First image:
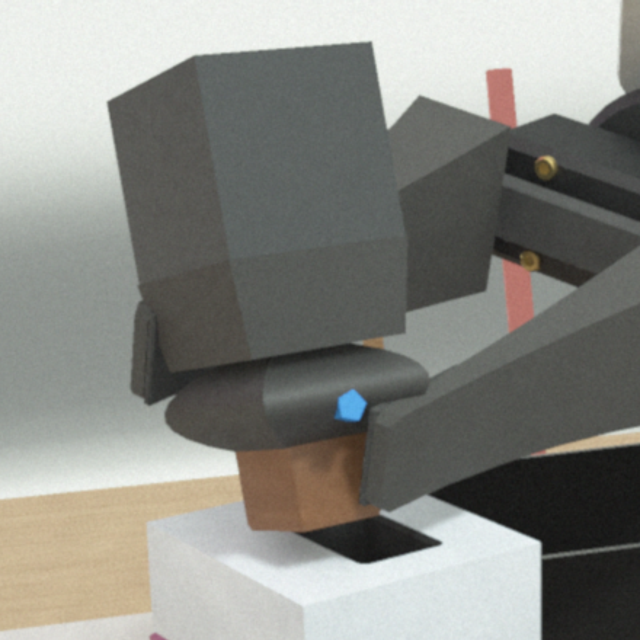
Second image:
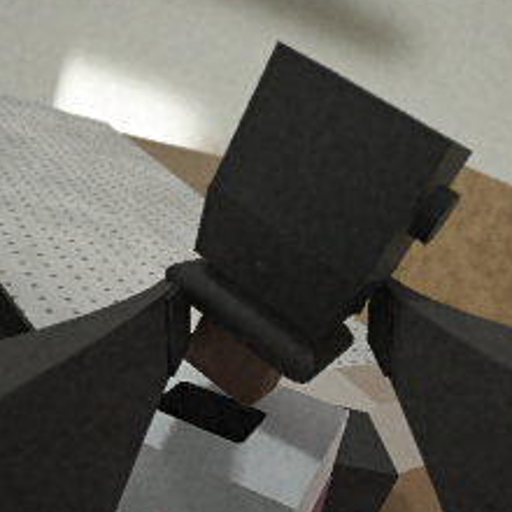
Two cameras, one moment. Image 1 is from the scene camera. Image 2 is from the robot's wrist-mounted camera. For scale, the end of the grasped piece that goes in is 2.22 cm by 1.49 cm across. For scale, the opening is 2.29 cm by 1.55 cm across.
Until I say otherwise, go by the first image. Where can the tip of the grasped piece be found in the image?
[314, 522]
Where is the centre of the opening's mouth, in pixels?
[364, 535]
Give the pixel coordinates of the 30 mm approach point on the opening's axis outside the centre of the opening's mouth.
[359, 365]
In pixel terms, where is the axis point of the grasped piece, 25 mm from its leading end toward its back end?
[288, 374]
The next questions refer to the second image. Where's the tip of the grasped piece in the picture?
[227, 374]
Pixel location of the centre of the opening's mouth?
[210, 409]
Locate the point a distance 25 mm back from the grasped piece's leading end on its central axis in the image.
[272, 296]
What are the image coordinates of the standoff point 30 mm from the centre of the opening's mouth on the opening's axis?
[234, 295]
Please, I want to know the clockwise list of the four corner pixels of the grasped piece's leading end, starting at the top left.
[181, 357], [210, 343], [271, 390], [246, 409]
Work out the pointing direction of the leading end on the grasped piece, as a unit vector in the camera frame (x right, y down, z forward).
[-0.46, 0.80, 0.38]
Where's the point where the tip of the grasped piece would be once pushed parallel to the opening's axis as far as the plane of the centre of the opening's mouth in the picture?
[223, 391]
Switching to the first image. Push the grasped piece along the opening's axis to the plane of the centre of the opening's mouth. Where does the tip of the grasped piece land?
[315, 551]
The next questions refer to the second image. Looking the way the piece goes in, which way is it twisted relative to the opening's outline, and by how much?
Clockwise, 5°
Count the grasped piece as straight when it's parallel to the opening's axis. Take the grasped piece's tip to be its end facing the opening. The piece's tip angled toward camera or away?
away
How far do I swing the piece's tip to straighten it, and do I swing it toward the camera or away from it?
6°, toward the camera
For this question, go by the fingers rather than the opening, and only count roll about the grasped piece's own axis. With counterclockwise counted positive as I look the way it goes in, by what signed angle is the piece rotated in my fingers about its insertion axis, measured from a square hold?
-28°
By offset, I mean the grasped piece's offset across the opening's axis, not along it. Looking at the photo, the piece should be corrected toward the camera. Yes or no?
Yes
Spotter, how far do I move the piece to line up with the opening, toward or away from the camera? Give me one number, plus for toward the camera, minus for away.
+11 mm
